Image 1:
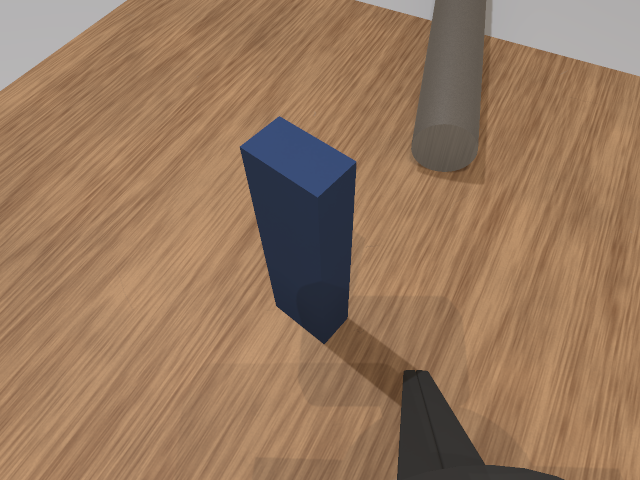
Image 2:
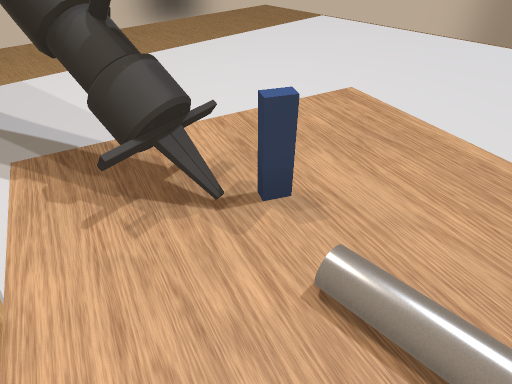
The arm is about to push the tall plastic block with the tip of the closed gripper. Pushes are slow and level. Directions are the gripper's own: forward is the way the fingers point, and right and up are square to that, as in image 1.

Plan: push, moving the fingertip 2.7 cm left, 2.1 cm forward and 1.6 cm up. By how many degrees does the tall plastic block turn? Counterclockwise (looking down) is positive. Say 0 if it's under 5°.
8
